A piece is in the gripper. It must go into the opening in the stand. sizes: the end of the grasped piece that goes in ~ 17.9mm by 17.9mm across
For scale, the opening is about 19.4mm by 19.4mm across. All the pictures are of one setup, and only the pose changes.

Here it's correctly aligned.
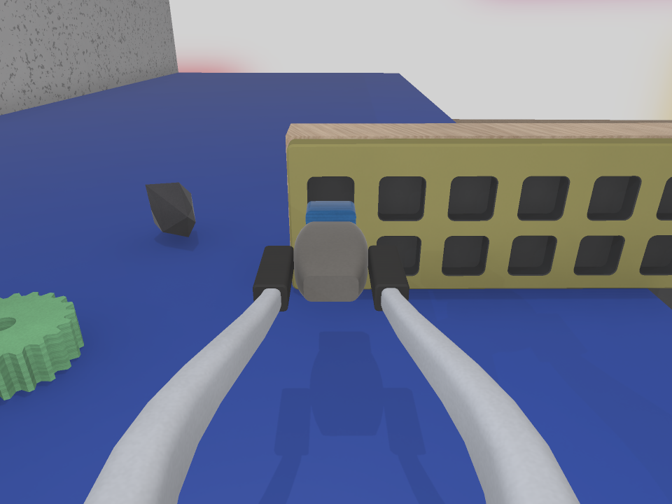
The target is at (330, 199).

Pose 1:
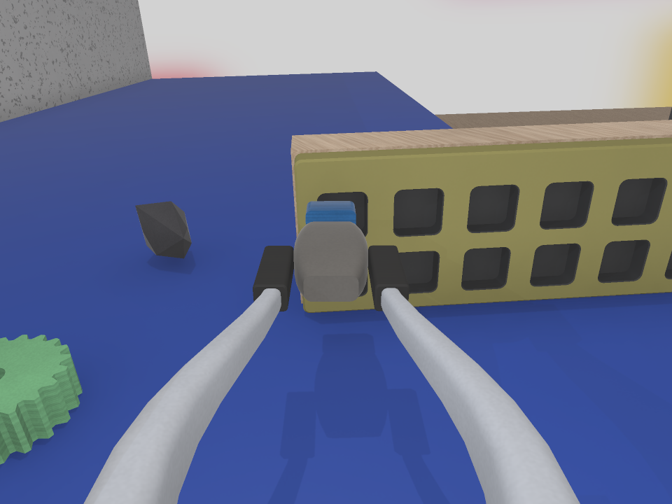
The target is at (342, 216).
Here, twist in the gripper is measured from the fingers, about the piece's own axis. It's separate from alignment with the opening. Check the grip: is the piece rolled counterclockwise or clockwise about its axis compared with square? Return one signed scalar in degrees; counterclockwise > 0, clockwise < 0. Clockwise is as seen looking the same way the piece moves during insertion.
0
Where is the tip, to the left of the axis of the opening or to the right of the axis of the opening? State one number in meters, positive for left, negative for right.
0.0051
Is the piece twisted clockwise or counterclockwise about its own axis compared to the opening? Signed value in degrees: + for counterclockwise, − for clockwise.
-1
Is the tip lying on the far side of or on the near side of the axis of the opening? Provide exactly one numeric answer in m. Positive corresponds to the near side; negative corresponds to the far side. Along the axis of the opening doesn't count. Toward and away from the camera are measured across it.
0.0026
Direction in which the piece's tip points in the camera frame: [-0.01, -0.43, 0.90]

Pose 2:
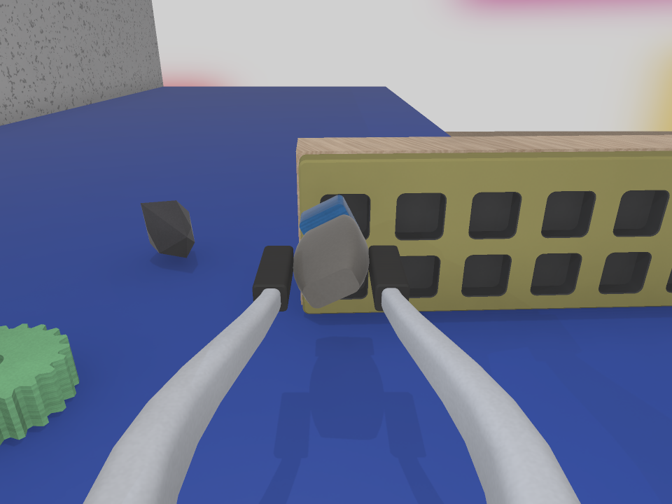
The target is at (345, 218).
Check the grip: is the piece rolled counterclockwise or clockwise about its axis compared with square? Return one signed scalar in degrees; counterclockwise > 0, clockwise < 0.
27
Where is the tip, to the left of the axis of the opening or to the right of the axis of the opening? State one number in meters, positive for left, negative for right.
0.0059
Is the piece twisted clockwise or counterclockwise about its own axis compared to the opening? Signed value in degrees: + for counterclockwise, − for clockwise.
27
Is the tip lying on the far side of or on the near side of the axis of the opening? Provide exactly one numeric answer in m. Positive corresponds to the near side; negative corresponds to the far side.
0.0033
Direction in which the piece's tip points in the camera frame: [-0.01, -0.43, 0.90]

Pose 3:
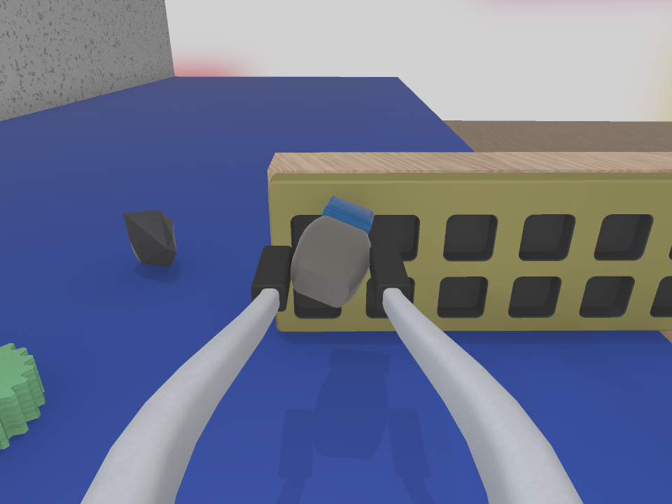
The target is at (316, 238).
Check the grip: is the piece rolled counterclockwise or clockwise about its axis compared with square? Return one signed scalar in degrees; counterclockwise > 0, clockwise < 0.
-20
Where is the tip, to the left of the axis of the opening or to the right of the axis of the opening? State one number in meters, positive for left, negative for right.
-0.0112
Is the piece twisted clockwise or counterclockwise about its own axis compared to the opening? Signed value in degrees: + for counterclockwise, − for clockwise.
-20
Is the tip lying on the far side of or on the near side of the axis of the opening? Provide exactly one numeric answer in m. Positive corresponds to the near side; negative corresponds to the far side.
0.0091
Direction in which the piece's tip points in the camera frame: [0.15, -0.42, 0.89]

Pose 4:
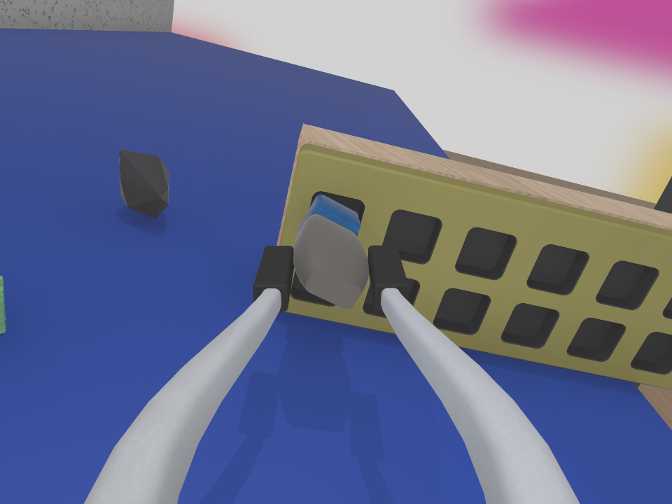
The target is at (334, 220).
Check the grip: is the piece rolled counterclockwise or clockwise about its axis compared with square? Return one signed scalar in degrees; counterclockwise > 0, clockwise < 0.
-29
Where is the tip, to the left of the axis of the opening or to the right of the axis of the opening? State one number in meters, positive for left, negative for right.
0.0024
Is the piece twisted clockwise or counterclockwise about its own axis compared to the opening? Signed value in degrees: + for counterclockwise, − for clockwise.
-16
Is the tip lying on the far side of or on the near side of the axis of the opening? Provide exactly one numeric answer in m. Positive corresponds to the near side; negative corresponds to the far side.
-0.0006
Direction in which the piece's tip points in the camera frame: [-0.04, -0.43, 0.90]

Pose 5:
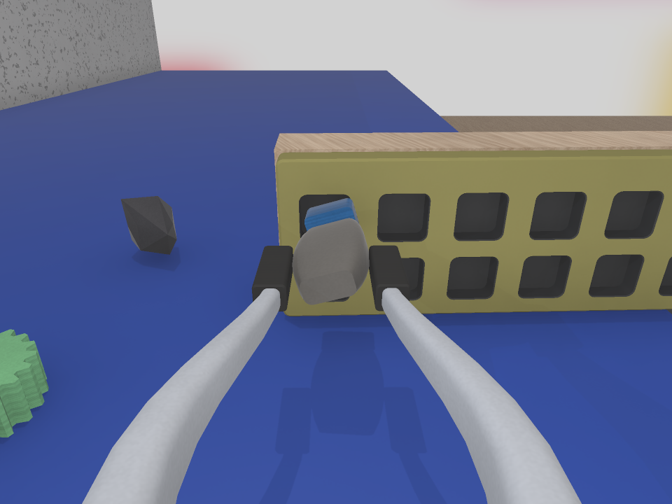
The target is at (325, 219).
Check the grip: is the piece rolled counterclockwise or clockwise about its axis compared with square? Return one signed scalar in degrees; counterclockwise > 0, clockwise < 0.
16
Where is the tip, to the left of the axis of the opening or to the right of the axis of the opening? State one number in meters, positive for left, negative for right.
-0.0037
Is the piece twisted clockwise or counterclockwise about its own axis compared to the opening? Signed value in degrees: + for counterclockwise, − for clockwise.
16
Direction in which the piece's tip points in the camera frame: [0.04, -0.42, 0.91]

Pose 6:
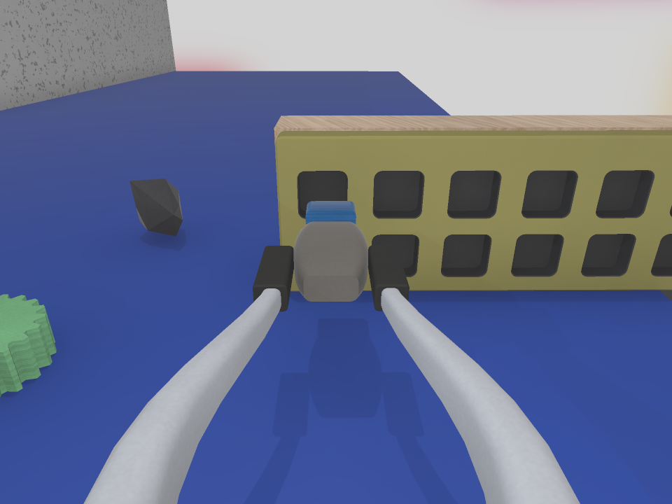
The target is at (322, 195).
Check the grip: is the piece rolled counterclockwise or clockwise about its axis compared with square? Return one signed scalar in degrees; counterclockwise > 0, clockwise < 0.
0
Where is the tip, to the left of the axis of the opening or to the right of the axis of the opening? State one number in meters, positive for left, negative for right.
-0.0035
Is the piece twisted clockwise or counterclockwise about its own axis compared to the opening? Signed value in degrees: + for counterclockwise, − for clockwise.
0
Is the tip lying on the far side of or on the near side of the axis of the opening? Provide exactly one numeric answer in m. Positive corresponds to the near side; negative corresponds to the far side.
-0.0055
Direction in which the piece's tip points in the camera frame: [-0.01, -0.43, 0.90]

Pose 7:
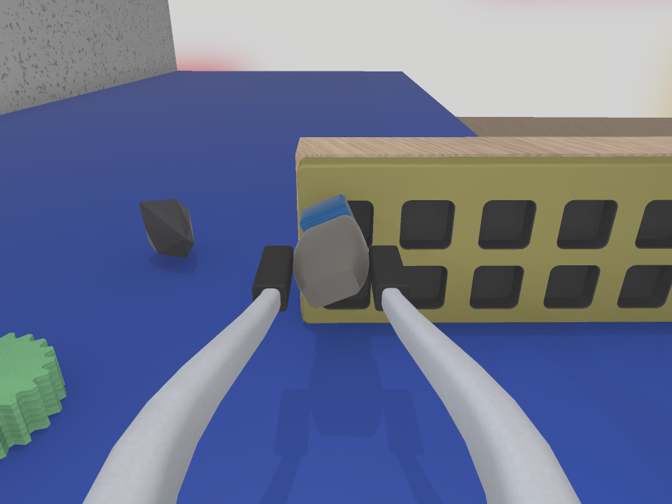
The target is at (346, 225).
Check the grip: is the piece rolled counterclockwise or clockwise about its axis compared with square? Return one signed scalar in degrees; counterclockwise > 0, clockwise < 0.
23
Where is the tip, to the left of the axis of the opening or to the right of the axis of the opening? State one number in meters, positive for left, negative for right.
0.0060
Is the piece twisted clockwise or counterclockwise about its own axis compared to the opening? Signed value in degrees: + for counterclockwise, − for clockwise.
23
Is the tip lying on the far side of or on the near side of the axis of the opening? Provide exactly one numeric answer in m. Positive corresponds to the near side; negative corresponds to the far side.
0.0023
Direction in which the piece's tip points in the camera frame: [-0.01, -0.44, 0.90]
